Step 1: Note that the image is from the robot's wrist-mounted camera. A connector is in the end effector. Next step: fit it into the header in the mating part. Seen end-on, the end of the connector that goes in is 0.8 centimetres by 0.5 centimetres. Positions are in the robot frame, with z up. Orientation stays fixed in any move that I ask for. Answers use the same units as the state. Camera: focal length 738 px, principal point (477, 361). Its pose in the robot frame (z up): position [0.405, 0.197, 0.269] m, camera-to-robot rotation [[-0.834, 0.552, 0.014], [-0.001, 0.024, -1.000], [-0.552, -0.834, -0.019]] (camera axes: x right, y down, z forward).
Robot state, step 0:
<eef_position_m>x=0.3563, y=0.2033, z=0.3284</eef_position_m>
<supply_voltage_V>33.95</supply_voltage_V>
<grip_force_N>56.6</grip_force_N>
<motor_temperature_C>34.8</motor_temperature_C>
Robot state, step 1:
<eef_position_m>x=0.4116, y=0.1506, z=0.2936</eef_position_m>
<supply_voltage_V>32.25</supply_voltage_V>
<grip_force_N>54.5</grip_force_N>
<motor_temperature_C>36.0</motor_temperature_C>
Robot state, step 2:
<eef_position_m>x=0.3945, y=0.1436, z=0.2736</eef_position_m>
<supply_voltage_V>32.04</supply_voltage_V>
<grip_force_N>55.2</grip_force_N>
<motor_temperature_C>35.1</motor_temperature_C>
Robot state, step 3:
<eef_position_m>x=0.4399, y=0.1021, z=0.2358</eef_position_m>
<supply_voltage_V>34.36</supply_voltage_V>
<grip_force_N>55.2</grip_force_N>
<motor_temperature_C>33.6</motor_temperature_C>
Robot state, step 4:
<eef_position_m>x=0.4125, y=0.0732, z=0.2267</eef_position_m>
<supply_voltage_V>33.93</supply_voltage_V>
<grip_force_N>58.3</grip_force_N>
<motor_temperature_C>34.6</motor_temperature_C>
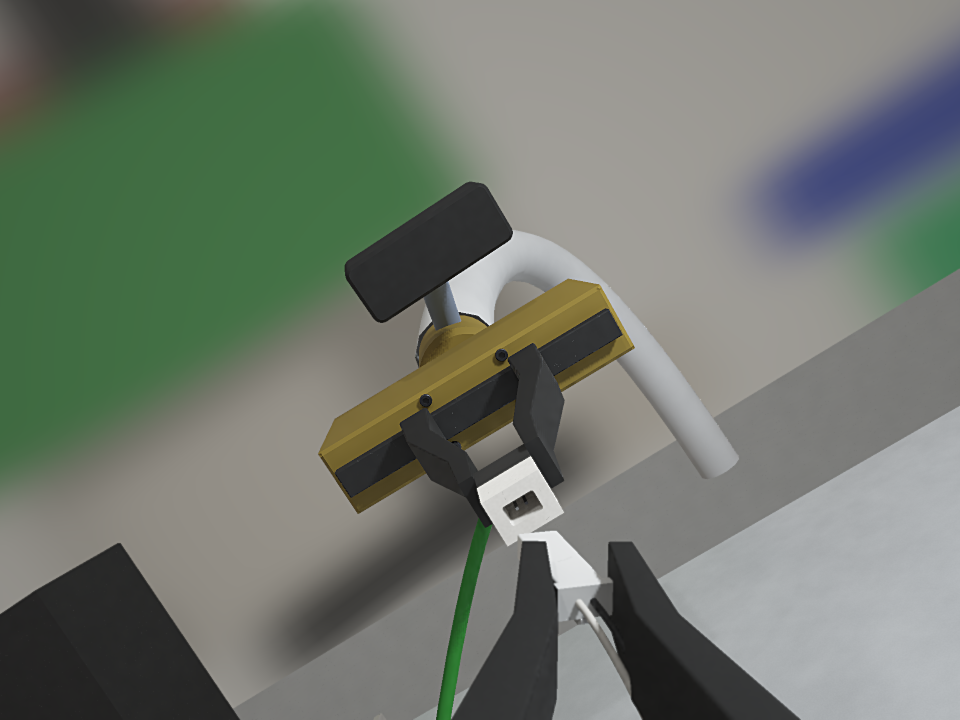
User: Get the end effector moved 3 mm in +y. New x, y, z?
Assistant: x=0.4125, y=0.0762, z=0.2267
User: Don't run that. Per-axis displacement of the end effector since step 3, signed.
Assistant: x=-0.0274, y=-0.0289, z=-0.0091
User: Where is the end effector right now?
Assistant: x=0.4125, y=0.0732, z=0.2267
